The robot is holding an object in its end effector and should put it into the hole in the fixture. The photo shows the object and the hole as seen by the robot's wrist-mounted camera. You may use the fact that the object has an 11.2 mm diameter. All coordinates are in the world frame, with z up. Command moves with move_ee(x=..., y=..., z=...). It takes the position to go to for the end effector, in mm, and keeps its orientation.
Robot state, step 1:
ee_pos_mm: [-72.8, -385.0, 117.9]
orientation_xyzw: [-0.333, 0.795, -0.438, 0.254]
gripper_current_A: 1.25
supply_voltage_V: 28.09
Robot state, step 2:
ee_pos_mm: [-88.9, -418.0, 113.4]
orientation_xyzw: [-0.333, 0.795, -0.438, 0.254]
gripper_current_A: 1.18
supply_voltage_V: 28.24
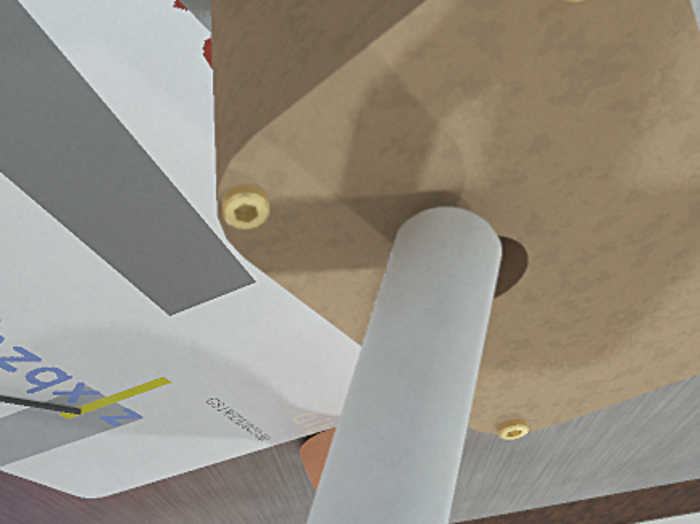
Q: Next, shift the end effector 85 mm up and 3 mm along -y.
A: move_ee(x=-88.9, y=-421.0, z=198.4)
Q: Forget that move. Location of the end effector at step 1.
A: [-72.8, -385.0, 117.9]
